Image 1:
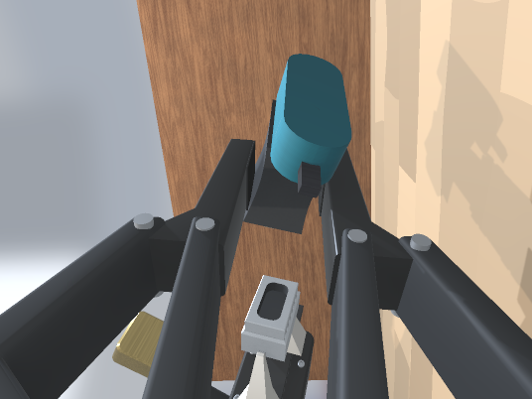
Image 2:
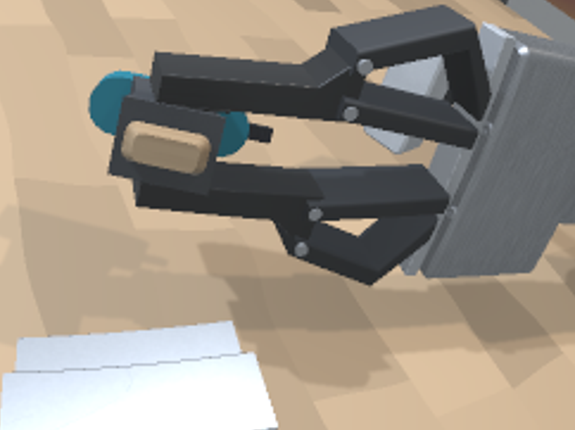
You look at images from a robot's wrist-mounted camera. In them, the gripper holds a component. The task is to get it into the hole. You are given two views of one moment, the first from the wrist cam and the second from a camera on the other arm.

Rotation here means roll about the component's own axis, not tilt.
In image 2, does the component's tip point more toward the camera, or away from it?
Toward
